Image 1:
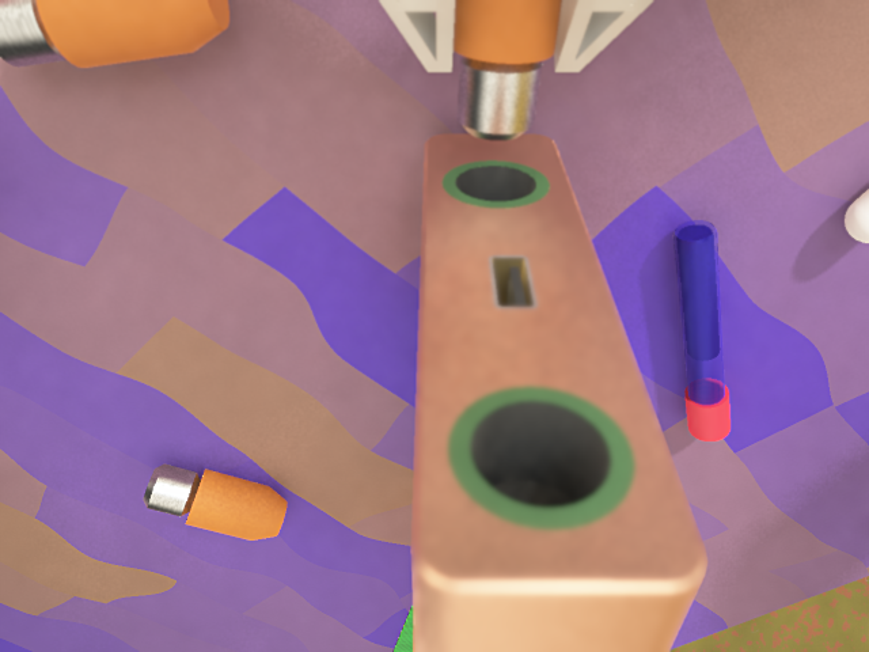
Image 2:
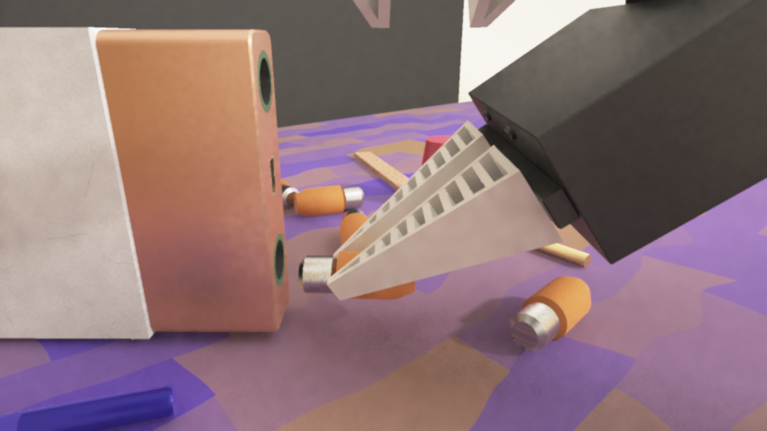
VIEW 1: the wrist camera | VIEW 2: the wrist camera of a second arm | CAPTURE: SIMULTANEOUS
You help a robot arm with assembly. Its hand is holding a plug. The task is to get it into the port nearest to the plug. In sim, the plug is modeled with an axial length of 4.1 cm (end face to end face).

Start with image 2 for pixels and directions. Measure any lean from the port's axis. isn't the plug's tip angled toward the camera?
no

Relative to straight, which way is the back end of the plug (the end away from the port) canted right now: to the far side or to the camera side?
Camera side

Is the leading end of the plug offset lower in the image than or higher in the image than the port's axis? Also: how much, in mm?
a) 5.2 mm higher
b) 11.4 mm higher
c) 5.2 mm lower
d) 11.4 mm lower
c

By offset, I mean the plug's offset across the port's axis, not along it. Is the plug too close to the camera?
No.

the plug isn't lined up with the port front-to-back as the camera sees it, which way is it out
back, away from the camera

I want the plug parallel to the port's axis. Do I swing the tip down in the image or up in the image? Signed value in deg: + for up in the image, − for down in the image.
-1
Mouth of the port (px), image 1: [495, 183]
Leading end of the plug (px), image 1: [494, 130]
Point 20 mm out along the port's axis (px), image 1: [503, 67]
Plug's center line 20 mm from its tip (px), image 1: [506, 8]
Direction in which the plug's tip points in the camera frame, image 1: [-0.04, 0.78, 0.62]
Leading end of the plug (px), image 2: [301, 274]
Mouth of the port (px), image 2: [279, 259]
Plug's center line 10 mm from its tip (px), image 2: [328, 274]
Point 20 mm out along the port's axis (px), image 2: [334, 259]
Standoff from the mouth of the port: 7.4 mm
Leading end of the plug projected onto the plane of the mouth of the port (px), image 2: [280, 273]
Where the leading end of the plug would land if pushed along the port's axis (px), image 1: [491, 168]

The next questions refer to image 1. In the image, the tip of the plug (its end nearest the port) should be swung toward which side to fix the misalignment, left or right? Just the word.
right

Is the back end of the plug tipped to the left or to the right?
right
